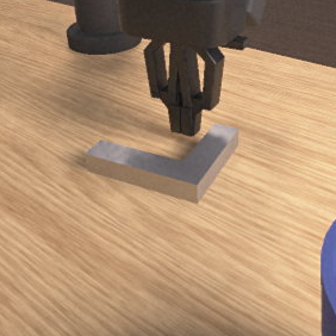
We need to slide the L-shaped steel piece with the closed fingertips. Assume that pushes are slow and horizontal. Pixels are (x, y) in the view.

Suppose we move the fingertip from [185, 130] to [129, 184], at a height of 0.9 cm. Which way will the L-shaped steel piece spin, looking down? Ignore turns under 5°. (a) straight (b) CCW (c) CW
b
